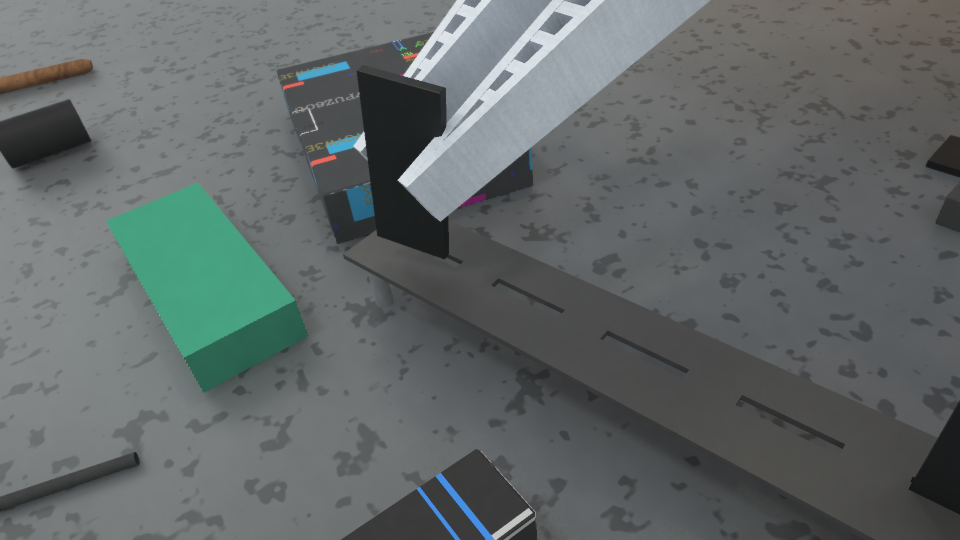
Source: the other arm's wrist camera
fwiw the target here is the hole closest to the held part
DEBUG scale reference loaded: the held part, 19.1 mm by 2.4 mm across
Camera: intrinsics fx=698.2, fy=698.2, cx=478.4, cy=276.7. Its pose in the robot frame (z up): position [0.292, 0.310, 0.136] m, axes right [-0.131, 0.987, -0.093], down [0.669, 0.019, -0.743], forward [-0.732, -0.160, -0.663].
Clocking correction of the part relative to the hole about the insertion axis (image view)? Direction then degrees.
CW 15 deg
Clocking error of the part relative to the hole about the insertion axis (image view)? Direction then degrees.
CCW 15 deg
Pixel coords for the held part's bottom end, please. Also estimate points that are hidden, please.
(412, 245)
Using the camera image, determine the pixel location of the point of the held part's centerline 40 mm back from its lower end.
(402, 109)
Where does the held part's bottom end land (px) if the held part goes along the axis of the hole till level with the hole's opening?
(416, 263)
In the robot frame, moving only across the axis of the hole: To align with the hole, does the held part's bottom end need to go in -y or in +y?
+y
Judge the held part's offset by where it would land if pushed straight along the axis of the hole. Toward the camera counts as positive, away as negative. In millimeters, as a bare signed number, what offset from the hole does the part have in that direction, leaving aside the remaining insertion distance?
4
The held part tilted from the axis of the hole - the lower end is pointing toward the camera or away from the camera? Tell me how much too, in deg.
Away, 7°
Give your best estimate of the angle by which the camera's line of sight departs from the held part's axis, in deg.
45°
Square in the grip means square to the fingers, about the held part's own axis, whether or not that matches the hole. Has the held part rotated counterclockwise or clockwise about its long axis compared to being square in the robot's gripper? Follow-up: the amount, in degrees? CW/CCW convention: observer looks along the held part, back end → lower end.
Counterclockwise, 31°
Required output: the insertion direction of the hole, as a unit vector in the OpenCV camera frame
[0.09, 0.74, 0.66]
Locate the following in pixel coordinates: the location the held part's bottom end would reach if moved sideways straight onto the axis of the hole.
(427, 232)
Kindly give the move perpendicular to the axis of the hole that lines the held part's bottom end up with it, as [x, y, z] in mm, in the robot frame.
[-5.2, 2.9, 0.0]
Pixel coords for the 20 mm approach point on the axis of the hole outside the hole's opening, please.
(419, 187)
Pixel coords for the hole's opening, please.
(431, 251)
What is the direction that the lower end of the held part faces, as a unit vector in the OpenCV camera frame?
[-0.02, 0.67, 0.74]
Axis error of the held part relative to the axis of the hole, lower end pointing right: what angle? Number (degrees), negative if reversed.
-5
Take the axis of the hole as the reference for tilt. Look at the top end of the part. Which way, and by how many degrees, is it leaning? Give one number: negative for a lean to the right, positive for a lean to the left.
-5°
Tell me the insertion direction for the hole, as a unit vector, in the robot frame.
[0.00, 0.00, -1.00]
